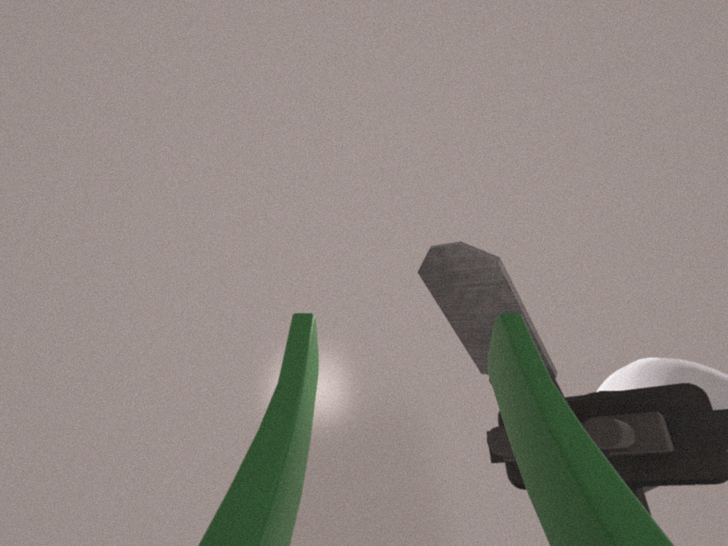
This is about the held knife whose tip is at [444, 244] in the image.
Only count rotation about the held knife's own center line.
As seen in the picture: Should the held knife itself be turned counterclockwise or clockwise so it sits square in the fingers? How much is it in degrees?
counterclockwise, 14 degrees
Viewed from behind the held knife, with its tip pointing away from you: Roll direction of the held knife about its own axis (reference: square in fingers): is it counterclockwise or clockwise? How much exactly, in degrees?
counterclockwise, 14 degrees
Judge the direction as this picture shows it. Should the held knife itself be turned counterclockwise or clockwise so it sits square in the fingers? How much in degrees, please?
counterclockwise, 14 degrees
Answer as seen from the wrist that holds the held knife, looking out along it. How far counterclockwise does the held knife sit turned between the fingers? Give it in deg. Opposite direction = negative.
14
